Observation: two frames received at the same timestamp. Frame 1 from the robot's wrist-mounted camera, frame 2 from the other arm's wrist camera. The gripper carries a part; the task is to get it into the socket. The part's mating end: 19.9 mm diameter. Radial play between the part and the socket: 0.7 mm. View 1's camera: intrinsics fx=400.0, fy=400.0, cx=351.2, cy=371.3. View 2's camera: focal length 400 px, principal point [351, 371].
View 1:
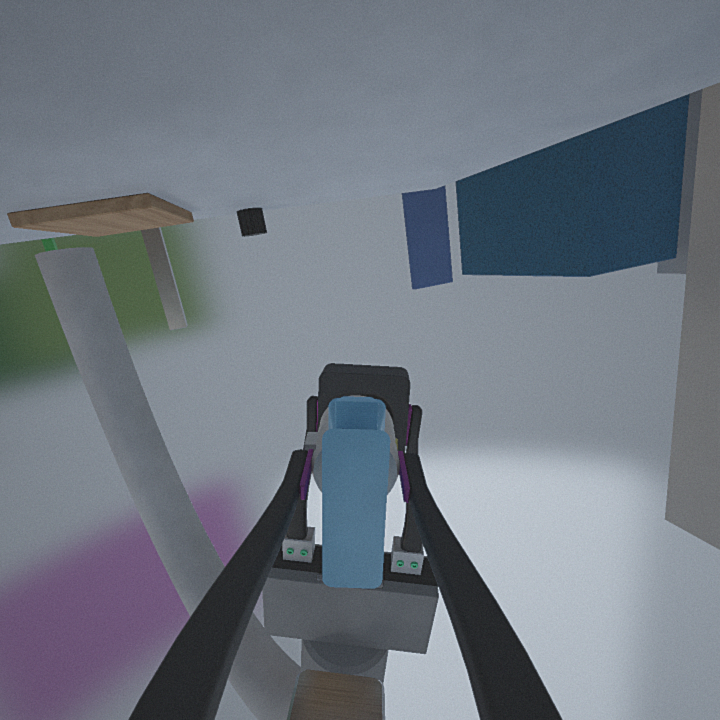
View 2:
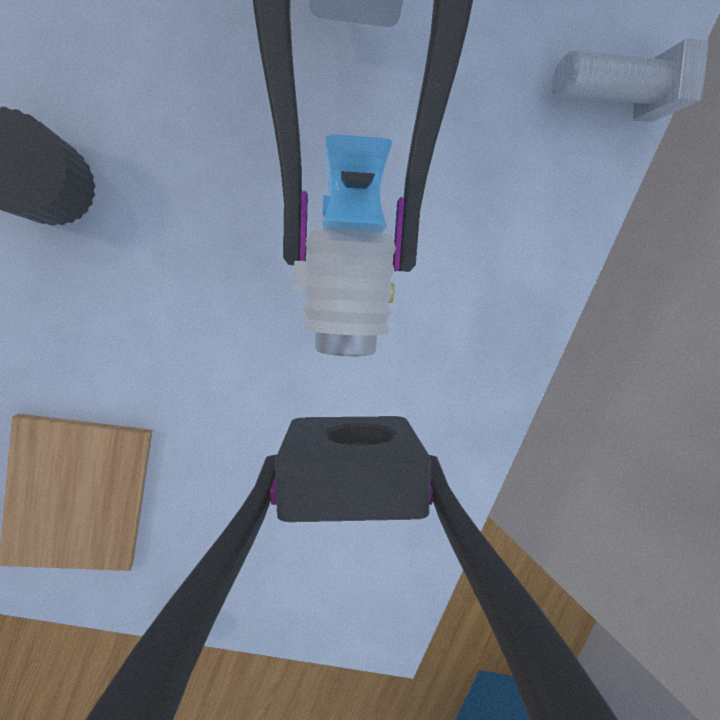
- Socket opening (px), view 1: [369, 416]
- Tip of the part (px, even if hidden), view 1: [356, 421]
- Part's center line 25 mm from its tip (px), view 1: [355, 454]
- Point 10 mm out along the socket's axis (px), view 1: [368, 425]
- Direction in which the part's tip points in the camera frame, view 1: [0.02, -0.31, 0.95]
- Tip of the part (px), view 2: [345, 351]
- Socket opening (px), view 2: [360, 433]
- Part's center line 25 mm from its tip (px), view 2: [349, 273]
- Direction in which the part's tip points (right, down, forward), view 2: [-0.05, 0.98, 0.19]
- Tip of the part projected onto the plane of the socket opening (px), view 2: [346, 426]
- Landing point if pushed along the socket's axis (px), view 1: [360, 400]
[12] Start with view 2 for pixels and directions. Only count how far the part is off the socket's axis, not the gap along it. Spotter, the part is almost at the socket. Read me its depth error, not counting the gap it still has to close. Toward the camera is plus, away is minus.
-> -8 mm
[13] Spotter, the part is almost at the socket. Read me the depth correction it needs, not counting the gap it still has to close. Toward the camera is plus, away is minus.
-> +8 mm
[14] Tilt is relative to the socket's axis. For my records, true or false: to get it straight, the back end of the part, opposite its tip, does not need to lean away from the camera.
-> False
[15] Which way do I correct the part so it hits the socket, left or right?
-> right
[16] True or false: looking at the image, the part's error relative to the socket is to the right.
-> False
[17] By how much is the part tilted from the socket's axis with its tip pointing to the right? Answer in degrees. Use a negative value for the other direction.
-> -3
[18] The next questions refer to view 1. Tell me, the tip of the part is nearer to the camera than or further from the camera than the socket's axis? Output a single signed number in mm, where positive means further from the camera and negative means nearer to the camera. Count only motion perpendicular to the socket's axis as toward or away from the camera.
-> -7
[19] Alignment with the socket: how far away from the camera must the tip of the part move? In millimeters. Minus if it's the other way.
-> 7
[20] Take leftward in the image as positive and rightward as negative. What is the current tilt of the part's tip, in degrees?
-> 3°
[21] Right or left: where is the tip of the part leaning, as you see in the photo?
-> left
